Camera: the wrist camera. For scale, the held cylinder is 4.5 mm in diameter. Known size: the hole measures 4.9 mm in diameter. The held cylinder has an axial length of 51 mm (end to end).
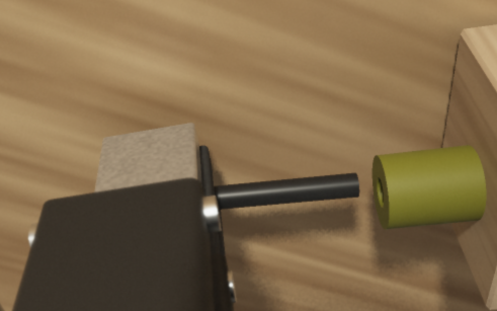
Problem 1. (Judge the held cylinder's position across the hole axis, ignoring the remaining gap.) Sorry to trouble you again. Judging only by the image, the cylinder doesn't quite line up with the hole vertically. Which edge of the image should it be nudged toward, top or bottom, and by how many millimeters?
Bottom, 2 mm
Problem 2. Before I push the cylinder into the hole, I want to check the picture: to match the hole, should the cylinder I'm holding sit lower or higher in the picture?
lower
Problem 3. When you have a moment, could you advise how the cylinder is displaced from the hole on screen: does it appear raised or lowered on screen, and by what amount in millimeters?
Raised, 2 mm
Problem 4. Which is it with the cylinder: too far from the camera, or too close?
Too far from the camera, 4 mm.
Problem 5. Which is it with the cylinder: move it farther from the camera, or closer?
Move it closer to the camera, 4 mm.
